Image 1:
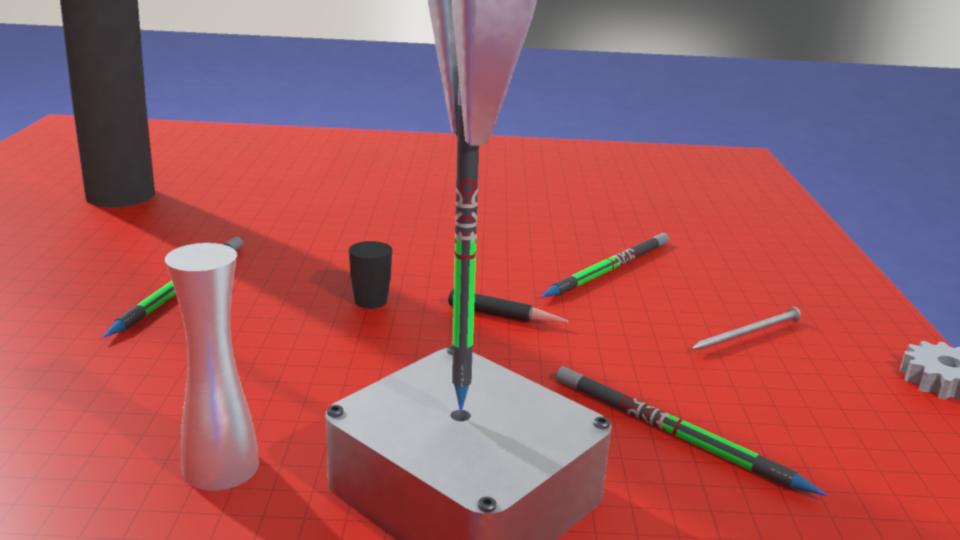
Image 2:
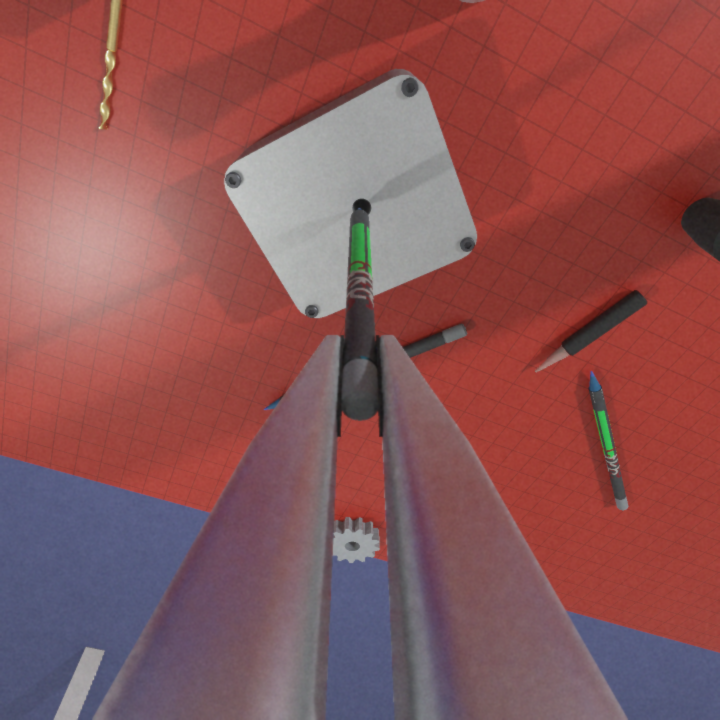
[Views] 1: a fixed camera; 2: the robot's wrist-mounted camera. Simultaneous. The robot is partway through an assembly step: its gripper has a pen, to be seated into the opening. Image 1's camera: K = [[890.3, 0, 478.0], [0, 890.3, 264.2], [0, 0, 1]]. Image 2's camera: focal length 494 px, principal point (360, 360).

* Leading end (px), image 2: (359, 209)
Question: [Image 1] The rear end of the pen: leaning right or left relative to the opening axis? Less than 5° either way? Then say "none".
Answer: none
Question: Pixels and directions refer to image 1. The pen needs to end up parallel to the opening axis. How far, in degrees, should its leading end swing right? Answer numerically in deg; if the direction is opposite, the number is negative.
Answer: -0.7
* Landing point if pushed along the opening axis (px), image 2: (359, 207)
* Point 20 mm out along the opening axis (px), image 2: (361, 223)
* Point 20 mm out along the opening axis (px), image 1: (462, 371)
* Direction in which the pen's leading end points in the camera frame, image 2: [0.00, -0.55, 0.84]
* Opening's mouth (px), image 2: (361, 208)
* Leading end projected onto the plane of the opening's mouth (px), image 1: (460, 416)
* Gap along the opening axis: 2.5 mm
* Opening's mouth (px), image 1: (460, 415)
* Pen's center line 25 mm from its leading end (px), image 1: (462, 355)
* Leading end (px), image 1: (460, 411)
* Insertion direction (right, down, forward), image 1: [-0.04, 0.91, 0.41]
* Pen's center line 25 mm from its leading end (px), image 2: (359, 228)
